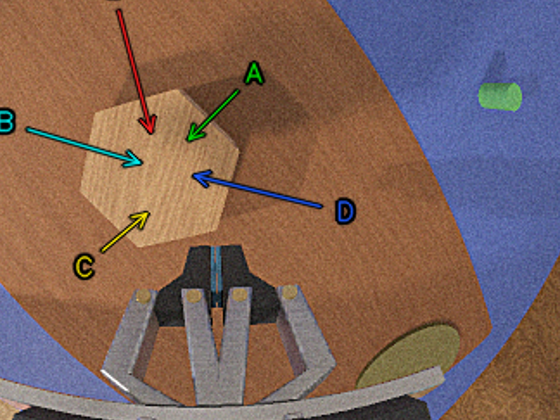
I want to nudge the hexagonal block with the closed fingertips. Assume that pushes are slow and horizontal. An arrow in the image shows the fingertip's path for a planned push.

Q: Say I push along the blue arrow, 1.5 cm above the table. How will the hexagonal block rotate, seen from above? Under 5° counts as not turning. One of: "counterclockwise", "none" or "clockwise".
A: none
